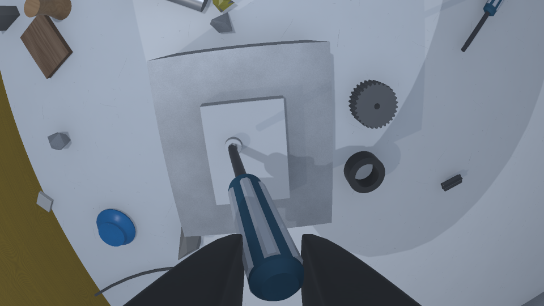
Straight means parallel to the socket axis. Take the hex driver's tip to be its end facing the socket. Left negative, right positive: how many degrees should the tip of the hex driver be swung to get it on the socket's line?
8°
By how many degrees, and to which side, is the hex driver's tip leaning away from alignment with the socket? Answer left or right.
8 degrees, left
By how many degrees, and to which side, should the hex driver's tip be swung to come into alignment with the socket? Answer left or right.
8 degrees, right
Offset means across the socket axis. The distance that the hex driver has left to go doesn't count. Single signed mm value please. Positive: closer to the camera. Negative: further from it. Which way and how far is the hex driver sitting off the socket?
2.5
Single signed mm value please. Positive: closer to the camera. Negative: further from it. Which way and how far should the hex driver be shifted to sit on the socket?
-2.5
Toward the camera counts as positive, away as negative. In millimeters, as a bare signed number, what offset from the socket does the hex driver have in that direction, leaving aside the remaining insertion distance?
2.5
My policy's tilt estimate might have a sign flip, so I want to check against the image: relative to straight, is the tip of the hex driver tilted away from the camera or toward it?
The tip is tilted away from the camera.
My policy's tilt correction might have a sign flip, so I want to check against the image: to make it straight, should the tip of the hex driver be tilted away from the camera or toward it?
The tip should be tilted toward the camera.
